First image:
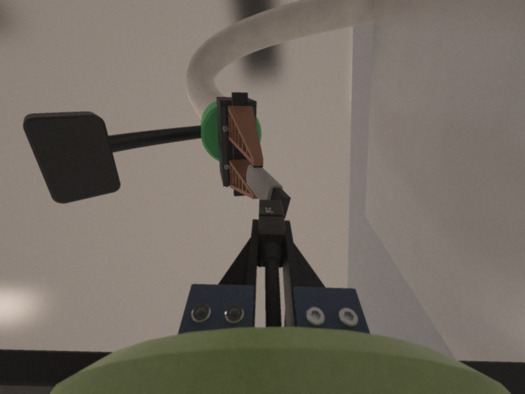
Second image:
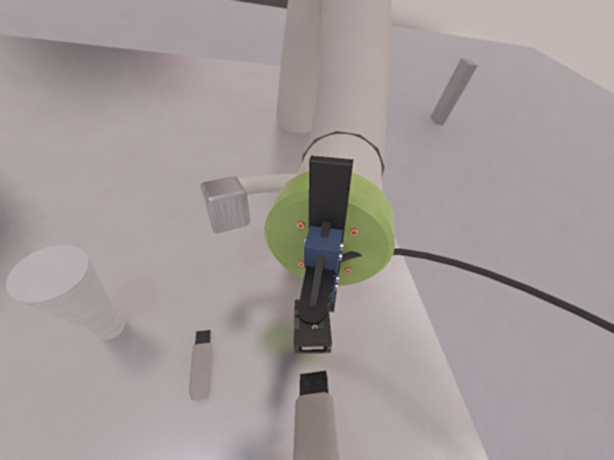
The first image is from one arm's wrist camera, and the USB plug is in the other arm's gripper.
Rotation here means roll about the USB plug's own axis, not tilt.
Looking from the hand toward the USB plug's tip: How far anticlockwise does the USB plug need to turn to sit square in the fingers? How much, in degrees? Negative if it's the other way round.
-11
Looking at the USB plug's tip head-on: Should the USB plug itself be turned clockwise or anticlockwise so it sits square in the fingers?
Anticlockwise
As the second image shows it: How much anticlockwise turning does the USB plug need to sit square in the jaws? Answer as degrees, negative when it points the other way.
-11
